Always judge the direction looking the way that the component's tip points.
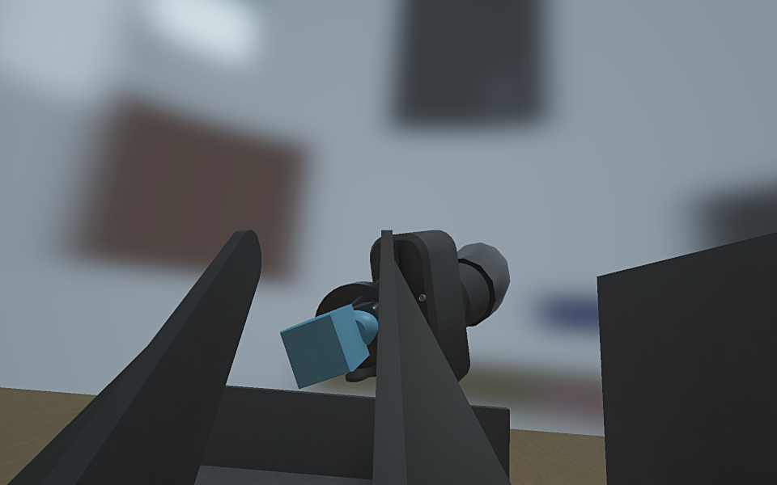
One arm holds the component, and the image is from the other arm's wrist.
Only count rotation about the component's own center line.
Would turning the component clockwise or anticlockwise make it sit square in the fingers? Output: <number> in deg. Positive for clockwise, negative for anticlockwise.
-14.7
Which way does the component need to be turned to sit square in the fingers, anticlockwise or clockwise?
anticlockwise
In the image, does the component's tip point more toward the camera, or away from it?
toward
